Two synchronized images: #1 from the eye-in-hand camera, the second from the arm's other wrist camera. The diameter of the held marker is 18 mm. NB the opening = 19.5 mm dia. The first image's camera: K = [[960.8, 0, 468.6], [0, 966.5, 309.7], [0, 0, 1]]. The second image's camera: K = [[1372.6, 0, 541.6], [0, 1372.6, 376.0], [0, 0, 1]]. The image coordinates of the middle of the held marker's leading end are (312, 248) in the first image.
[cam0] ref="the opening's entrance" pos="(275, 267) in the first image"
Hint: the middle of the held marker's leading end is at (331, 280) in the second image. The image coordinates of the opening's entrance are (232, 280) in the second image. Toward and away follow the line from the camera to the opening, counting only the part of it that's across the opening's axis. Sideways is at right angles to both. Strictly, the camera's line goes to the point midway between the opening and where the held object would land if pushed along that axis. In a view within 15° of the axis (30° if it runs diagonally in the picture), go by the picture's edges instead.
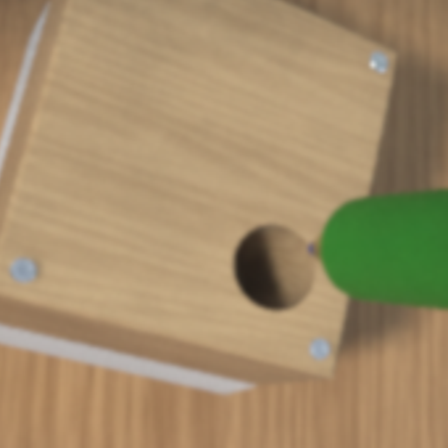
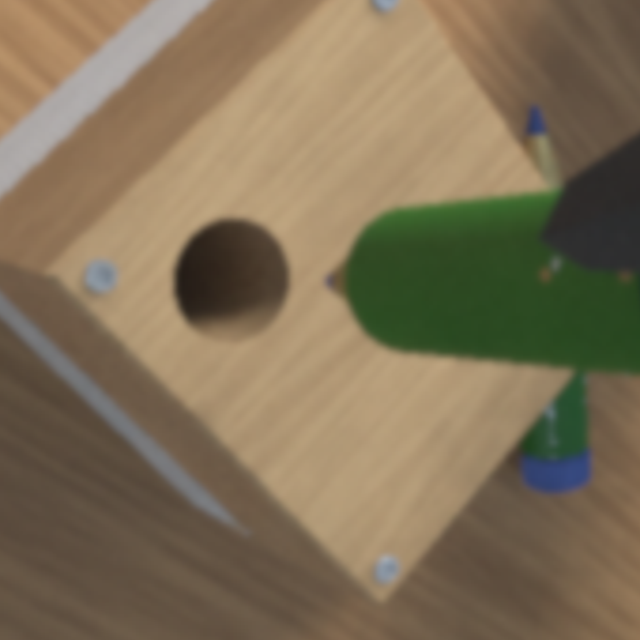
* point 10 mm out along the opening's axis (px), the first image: (292, 261)
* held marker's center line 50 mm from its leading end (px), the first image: (435, 249)
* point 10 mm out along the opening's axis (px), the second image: (261, 288)
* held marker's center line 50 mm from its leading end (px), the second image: (509, 279)
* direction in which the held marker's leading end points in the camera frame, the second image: [-0.51, -0.06, 0.86]
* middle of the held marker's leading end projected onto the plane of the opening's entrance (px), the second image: (243, 261)
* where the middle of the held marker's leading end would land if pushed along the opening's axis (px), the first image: (260, 267)
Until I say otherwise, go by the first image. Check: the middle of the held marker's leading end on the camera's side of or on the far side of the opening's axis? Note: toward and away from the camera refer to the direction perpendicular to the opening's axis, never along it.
camera's side
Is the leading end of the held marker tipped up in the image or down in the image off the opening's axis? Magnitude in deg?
up, 7.5°
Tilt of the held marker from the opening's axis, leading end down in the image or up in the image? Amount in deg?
up, 7.5°
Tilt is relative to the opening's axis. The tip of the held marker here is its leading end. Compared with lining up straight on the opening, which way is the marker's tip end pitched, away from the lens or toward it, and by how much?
Away from the lens, 5.1°
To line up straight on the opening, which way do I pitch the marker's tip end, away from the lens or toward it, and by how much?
Toward the lens, 5.1°
